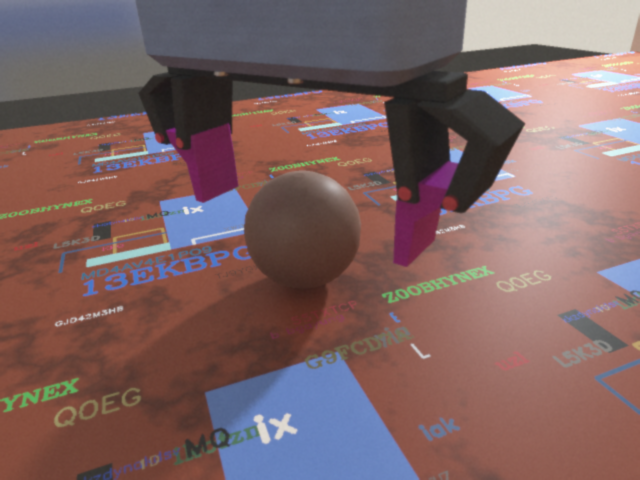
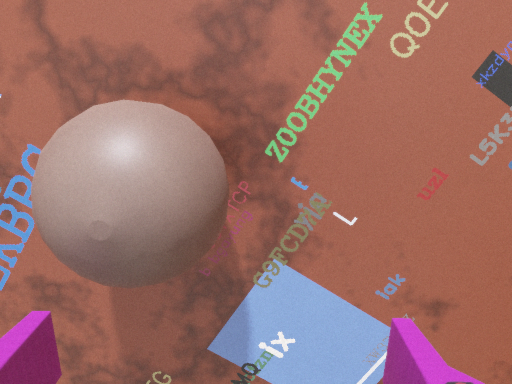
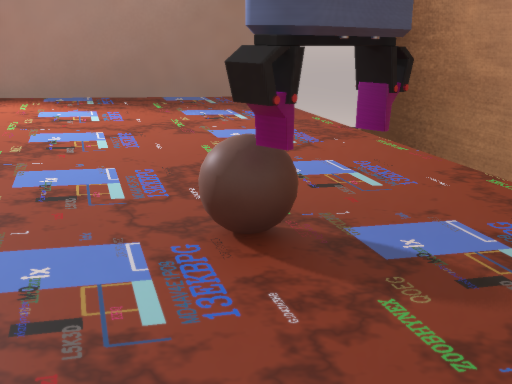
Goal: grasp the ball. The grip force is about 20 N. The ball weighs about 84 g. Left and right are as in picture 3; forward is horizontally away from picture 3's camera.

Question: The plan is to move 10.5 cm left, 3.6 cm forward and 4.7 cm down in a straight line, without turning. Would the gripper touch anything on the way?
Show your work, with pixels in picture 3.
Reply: Path of the gripper's tip: (327, 137) to (170, 191)
Height above the table: 6.4 cm to 1.7 cm
Nothing is in the way.
Answer: No.
